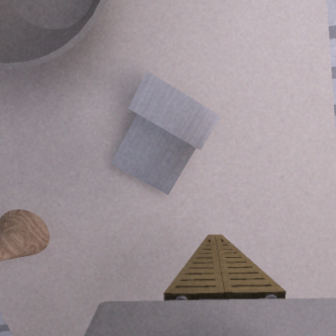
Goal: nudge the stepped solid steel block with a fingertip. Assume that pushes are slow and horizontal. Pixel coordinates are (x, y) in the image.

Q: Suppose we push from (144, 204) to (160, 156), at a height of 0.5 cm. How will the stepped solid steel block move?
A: It slides along with almost no turn.
